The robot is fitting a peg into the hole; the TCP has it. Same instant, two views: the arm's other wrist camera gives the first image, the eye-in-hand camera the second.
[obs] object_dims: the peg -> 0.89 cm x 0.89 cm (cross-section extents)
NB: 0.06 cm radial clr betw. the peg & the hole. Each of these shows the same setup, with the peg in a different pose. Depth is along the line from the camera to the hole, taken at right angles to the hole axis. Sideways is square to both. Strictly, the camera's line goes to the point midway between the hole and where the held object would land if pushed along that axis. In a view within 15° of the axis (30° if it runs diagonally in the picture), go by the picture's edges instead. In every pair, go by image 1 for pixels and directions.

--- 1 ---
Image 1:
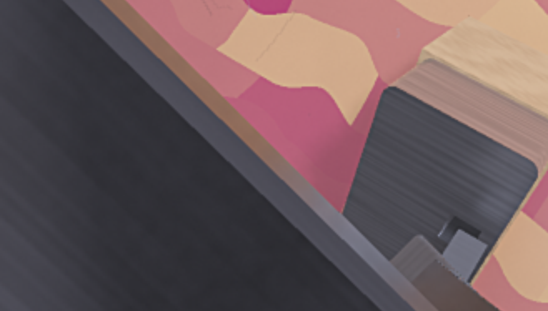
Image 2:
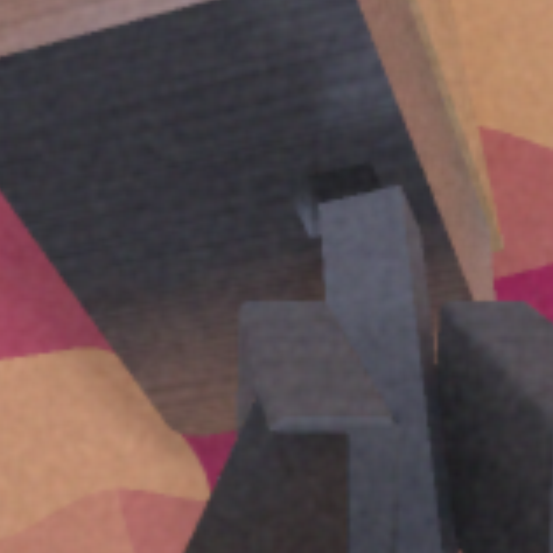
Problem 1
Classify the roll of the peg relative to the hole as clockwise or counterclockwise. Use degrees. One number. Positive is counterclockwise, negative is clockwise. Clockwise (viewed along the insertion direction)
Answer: -1

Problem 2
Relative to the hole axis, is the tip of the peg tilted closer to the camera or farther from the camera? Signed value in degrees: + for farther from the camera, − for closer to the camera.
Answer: -6

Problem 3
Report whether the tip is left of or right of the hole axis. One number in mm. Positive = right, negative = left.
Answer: +3.9

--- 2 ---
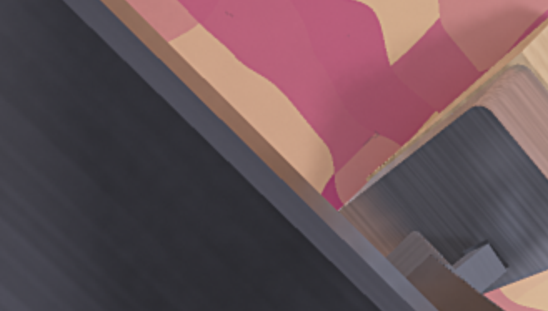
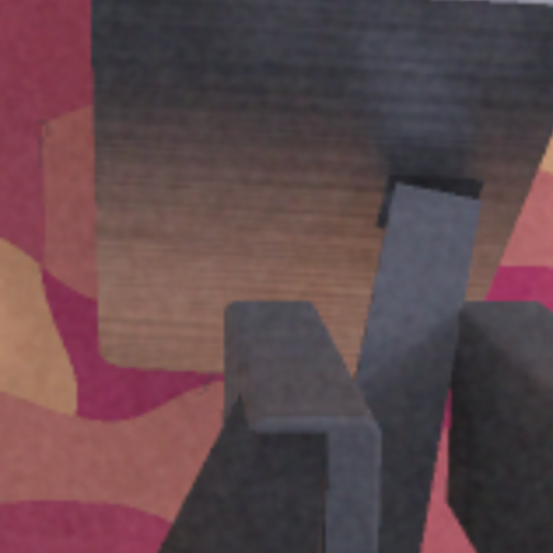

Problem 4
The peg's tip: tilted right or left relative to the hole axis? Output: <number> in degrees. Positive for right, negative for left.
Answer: +12

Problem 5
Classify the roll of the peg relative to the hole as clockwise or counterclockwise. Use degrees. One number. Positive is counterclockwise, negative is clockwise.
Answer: +2

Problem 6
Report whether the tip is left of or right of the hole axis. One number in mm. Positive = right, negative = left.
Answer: +0.8

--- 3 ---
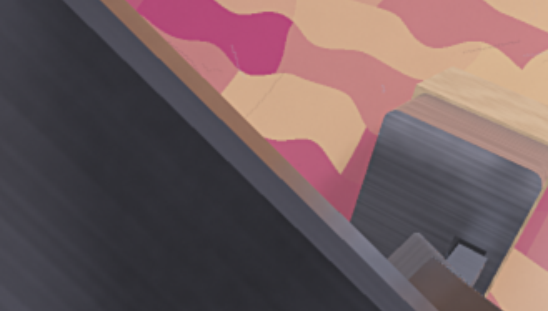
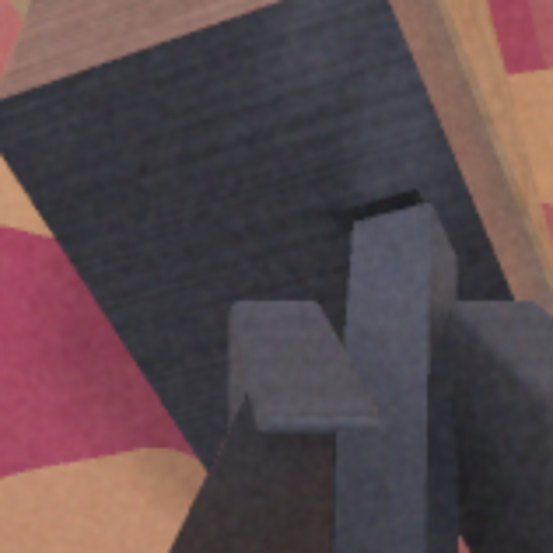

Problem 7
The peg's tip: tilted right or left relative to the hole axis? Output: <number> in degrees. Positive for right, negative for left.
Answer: +2

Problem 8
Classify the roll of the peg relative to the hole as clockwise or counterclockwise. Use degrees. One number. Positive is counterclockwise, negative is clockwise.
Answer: 0

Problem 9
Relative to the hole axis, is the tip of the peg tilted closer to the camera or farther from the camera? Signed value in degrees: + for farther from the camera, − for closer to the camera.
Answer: -3

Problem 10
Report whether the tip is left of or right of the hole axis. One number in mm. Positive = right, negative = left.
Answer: +1.7

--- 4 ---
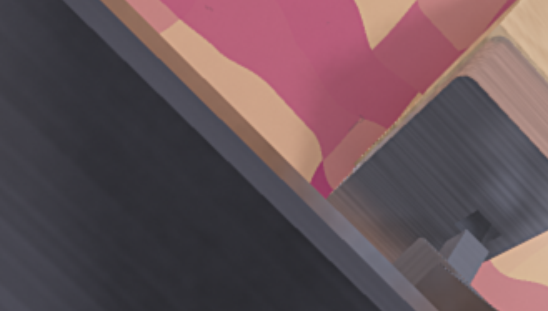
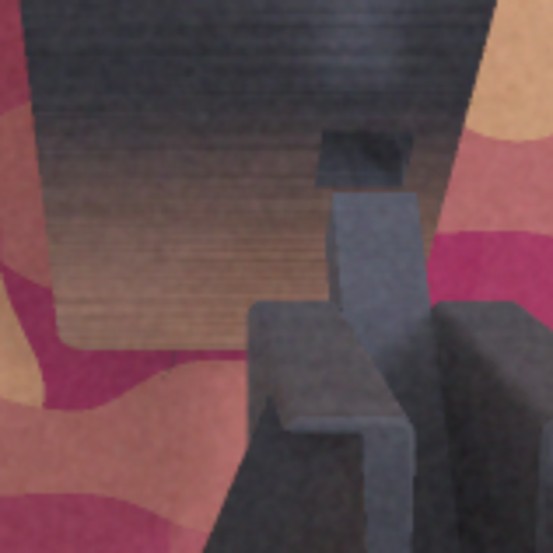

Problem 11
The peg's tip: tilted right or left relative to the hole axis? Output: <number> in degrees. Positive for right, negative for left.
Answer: 0

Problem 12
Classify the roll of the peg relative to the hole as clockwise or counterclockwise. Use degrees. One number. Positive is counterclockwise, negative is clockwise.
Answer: 0

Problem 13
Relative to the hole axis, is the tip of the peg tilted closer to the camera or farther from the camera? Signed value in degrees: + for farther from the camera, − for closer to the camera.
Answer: 0

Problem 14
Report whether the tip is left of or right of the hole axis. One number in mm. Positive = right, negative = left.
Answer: 0.0

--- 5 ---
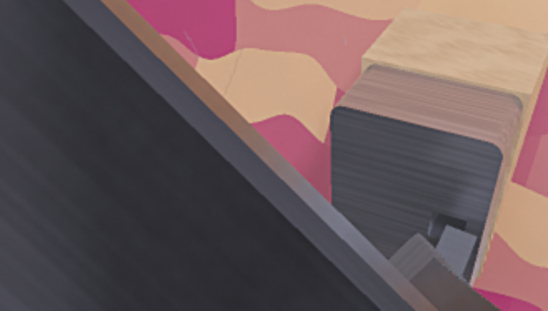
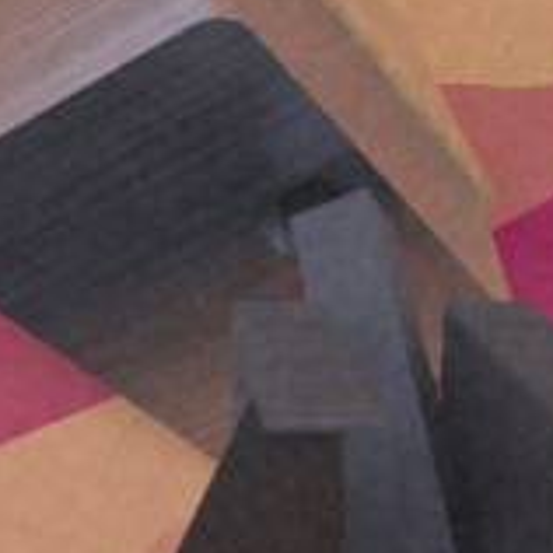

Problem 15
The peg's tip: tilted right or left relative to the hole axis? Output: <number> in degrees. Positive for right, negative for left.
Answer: 0

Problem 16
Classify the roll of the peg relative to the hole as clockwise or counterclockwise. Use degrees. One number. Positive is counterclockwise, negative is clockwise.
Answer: -6

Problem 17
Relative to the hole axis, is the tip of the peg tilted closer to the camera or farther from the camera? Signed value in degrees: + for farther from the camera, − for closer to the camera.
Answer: 0

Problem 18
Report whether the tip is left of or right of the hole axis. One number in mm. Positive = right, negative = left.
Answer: +4.2
